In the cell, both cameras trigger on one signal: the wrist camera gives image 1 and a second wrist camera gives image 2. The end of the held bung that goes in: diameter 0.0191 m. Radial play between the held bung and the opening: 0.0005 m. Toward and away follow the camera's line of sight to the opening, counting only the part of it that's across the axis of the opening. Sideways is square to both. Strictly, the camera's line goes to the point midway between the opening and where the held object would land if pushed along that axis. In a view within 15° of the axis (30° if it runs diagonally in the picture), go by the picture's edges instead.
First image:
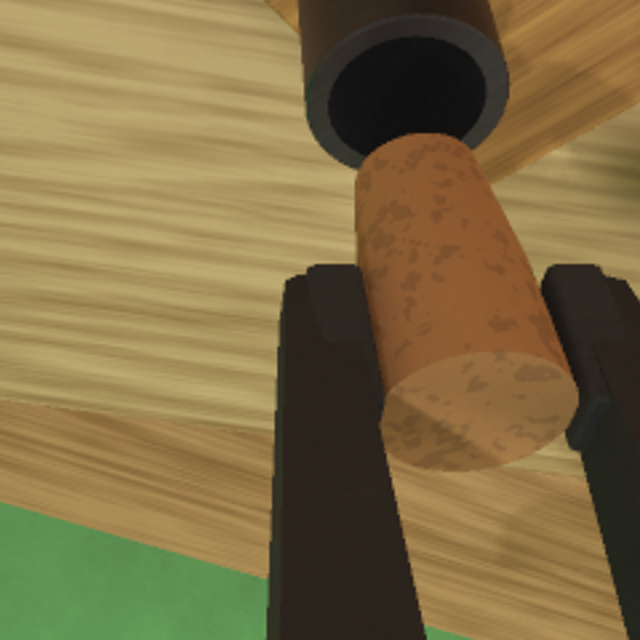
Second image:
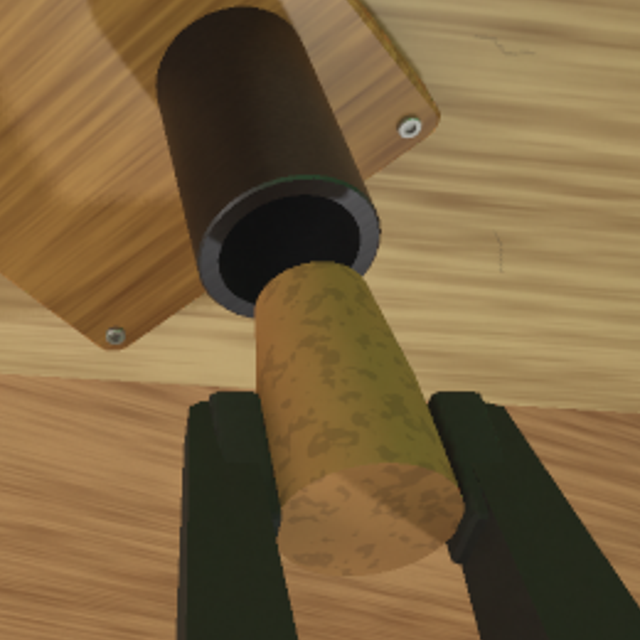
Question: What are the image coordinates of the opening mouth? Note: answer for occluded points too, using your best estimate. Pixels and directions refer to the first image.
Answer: [406, 102]

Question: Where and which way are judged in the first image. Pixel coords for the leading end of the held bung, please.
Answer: [415, 180]

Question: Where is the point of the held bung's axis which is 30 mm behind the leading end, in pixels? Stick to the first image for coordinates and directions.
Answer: [463, 370]

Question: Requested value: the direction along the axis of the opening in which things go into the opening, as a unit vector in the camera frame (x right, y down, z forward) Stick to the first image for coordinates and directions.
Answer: [0.06, -0.73, 0.69]

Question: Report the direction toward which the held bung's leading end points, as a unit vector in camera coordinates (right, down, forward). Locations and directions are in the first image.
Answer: [0.00, -0.73, 0.68]

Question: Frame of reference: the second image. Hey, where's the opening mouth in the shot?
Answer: [289, 253]

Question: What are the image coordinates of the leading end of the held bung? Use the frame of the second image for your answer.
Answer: [311, 306]

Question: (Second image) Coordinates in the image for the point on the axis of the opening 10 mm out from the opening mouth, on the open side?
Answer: [304, 300]

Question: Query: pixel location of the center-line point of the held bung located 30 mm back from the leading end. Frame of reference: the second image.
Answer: [356, 482]

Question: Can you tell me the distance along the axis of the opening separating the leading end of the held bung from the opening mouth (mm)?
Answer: 13.3 mm

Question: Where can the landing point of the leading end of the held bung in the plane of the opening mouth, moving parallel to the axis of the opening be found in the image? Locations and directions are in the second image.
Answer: [290, 243]

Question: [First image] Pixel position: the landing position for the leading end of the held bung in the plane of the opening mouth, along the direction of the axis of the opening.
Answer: [404, 113]

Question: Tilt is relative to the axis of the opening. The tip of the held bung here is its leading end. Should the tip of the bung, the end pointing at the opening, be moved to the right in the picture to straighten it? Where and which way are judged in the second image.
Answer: No

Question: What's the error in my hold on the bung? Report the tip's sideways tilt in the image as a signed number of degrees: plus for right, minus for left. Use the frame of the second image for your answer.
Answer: 2.9°

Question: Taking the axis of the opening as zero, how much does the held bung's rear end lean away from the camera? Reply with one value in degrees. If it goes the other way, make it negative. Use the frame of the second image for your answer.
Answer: -1.7

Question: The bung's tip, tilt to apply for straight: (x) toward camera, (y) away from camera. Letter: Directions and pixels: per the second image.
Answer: x

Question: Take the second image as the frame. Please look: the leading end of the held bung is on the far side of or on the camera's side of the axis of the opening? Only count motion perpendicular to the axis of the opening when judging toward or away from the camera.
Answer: camera's side

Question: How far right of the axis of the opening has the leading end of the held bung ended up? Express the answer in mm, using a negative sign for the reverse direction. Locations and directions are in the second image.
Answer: 0.7

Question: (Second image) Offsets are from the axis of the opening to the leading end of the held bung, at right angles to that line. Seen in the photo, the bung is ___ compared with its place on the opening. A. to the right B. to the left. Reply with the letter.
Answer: A
